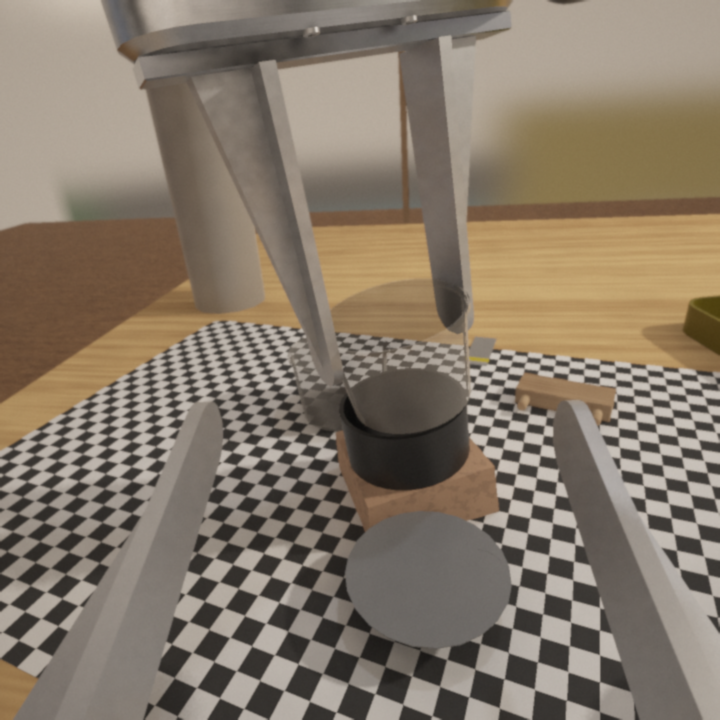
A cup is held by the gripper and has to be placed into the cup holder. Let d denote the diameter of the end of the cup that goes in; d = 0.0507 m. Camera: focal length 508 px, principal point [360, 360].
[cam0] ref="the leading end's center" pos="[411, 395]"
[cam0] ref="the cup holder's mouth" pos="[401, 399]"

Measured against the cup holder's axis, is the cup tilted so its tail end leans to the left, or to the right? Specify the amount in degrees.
5° left
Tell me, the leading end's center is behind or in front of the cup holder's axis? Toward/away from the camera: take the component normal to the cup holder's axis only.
in front
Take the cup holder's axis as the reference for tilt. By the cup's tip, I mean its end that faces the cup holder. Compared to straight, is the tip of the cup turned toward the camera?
No
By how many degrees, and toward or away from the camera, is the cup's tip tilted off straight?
3 degrees, away from the camera.
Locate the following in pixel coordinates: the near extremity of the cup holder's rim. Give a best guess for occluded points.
[405, 435]
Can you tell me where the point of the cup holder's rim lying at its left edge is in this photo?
[343, 407]
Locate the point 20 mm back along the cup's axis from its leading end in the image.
[402, 356]
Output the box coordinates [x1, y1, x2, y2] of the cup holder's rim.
[343, 370, 462, 436]
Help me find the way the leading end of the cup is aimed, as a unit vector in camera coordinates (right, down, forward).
[0.24, 0.83, 0.50]
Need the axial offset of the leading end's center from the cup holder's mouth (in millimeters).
3.9
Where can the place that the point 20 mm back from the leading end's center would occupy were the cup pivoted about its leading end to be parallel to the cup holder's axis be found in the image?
[406, 354]
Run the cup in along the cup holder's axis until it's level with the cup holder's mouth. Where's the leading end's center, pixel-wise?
[412, 402]
